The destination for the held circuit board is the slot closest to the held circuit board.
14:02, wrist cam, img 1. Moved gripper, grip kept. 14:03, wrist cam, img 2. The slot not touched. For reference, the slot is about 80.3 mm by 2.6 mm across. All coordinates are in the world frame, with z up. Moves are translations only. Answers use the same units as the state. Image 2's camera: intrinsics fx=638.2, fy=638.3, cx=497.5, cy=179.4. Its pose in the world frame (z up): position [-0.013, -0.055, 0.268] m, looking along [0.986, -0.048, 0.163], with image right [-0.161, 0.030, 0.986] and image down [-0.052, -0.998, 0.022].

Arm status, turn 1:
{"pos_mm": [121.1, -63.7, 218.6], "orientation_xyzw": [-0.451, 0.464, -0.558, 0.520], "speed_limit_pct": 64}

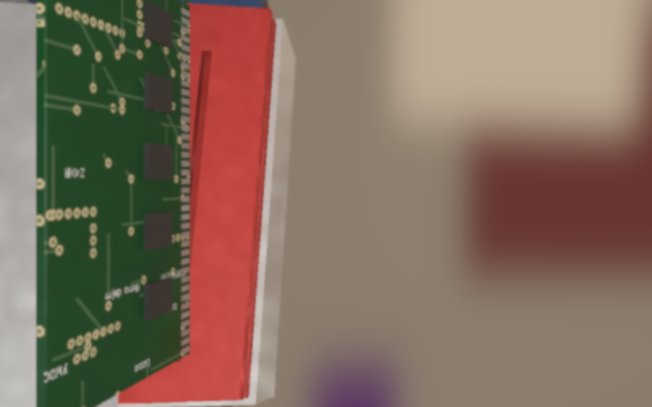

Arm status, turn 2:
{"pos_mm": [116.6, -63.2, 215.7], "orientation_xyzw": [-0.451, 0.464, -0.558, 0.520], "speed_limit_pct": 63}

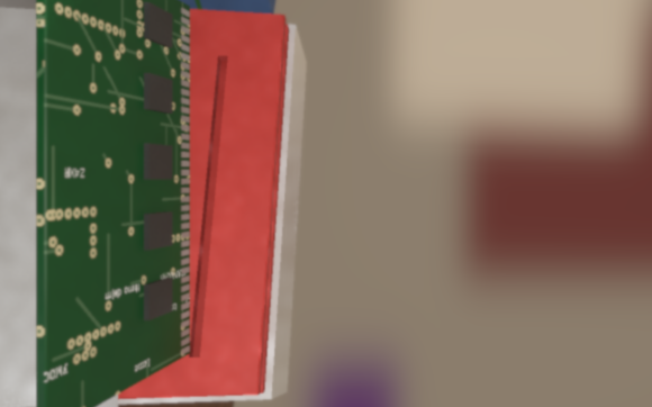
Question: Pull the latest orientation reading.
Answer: [-0.451, 0.464, -0.558, 0.520]
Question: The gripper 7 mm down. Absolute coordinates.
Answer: [116.6, -63.2, 208.7]
